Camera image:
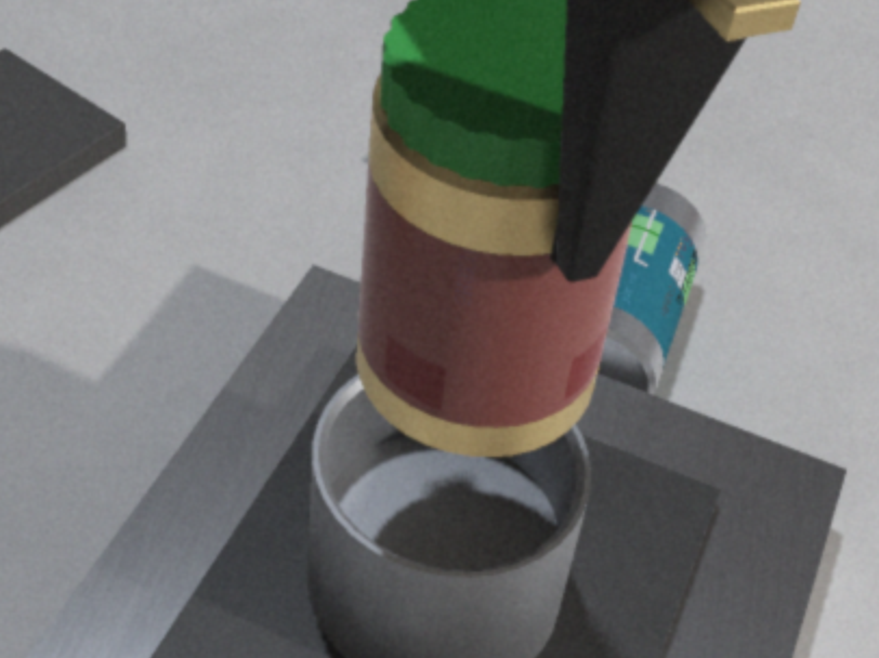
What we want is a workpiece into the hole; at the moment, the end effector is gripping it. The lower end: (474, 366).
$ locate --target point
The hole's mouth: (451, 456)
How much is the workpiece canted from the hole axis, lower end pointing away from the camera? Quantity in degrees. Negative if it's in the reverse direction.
+0.3
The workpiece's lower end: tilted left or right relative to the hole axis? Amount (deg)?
0.6° right
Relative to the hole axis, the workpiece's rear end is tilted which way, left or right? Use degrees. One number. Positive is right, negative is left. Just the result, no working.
-0.6
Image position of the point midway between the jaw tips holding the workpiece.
(503, 164)
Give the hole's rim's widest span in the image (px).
253
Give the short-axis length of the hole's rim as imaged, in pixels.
199
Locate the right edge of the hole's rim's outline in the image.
(577, 479)
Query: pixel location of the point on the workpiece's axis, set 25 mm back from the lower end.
(483, 297)
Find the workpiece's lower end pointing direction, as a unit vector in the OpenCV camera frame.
[-0.01, 0.74, 0.67]
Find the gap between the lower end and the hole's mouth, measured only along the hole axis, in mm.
38.1
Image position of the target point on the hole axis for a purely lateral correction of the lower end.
(465, 363)
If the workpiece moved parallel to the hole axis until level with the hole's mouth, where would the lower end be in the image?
(459, 460)
